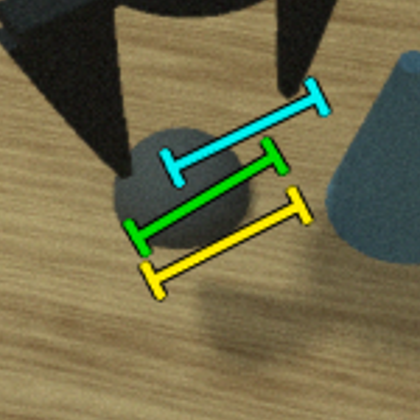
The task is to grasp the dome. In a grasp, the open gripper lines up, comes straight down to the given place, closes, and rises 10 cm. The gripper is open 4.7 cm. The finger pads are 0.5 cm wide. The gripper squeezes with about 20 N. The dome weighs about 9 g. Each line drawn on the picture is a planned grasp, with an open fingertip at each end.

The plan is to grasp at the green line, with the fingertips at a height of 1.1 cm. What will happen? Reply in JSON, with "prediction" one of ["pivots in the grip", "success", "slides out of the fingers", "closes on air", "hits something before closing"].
{"prediction": "slides out of the fingers"}
